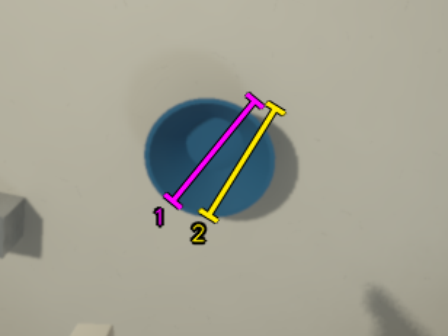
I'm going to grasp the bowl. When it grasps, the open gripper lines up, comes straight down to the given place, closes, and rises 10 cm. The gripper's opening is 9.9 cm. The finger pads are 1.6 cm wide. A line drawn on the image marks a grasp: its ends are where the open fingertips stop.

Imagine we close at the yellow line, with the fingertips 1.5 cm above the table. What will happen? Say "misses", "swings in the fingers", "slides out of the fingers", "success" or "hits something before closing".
success
